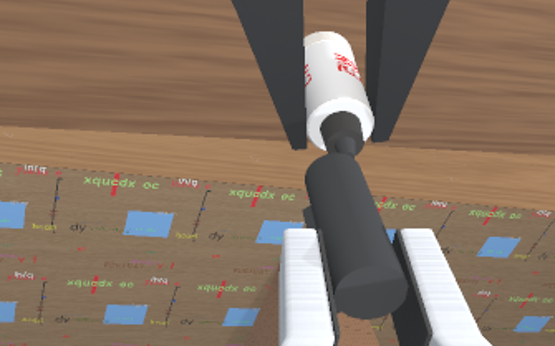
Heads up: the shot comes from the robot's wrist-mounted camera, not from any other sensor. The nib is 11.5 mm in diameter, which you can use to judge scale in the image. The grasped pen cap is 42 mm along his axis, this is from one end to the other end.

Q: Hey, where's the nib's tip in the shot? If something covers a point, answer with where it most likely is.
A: (348, 157)
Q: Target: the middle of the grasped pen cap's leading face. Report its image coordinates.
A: (332, 176)
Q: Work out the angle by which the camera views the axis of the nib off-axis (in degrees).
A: 42 deg
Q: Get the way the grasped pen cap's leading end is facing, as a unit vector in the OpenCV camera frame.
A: [-0.02, -0.50, 0.86]
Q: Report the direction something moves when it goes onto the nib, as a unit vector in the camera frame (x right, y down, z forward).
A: [0.00, -0.61, 0.79]
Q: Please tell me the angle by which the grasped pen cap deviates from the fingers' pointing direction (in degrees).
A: 8 deg
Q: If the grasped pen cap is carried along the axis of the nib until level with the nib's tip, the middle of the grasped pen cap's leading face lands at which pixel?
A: (331, 172)
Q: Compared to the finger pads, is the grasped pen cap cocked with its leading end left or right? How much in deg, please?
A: Left, 1 deg
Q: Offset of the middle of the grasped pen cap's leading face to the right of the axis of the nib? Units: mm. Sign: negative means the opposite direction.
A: -5
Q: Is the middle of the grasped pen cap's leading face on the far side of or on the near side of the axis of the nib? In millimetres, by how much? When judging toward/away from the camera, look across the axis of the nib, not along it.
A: Far side, 4 mm
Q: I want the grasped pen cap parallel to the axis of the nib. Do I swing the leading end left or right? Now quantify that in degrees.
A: Right, 3 deg
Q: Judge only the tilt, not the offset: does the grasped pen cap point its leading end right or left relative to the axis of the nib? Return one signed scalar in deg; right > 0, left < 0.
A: -3
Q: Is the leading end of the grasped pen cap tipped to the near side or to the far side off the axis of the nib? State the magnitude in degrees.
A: Far side, 7 deg
